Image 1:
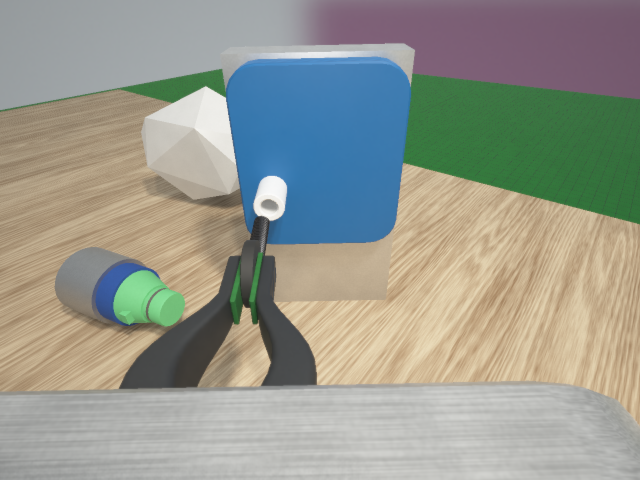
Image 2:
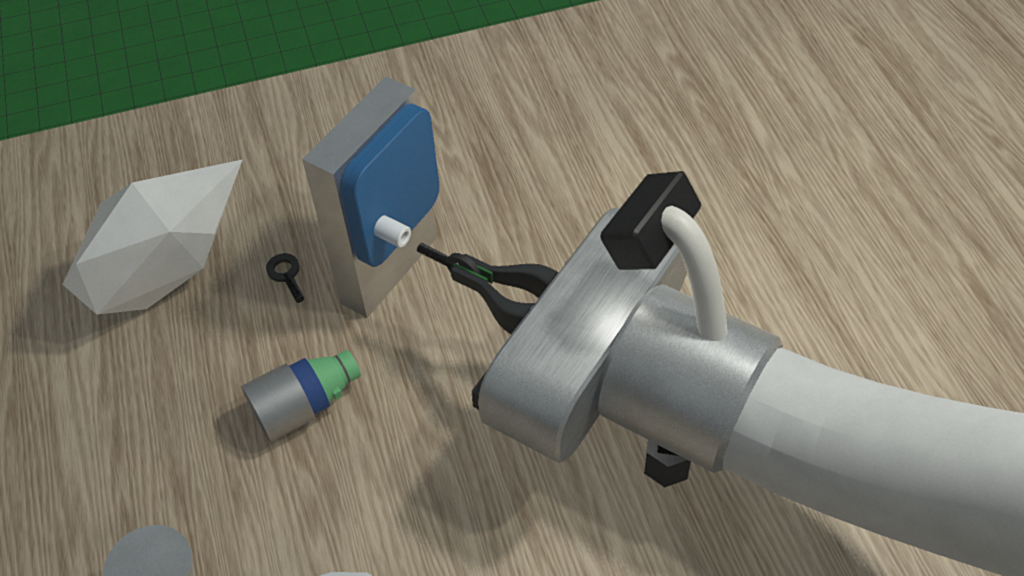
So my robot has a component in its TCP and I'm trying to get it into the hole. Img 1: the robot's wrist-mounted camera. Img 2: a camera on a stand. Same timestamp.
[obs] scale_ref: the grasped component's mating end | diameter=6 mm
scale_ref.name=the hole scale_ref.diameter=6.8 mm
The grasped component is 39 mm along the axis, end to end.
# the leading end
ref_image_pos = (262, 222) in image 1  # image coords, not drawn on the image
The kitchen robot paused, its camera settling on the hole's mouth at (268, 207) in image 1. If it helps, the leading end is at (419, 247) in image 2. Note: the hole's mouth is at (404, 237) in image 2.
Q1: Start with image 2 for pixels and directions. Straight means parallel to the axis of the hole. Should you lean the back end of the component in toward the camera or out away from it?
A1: toward

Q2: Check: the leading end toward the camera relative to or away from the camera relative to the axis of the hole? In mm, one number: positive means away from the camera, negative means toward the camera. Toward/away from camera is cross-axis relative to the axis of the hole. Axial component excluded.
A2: -0.9

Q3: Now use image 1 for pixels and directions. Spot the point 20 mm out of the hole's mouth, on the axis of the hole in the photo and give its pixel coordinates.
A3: (263, 235)

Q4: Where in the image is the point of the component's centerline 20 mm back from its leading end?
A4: (255, 255)

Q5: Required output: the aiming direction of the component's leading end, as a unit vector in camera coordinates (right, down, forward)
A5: [-0.02, -0.59, 0.81]

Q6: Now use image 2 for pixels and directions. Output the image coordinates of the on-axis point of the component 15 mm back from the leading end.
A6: (441, 258)

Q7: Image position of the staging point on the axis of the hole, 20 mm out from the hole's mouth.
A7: (434, 252)

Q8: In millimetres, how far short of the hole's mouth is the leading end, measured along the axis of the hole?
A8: 11.0 mm

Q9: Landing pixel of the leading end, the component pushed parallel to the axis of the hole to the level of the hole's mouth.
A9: (403, 239)

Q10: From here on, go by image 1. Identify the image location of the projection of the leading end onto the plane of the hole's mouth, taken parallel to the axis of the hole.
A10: (265, 207)

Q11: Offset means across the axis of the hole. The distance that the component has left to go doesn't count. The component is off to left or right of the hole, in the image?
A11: Left

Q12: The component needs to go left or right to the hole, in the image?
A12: Right
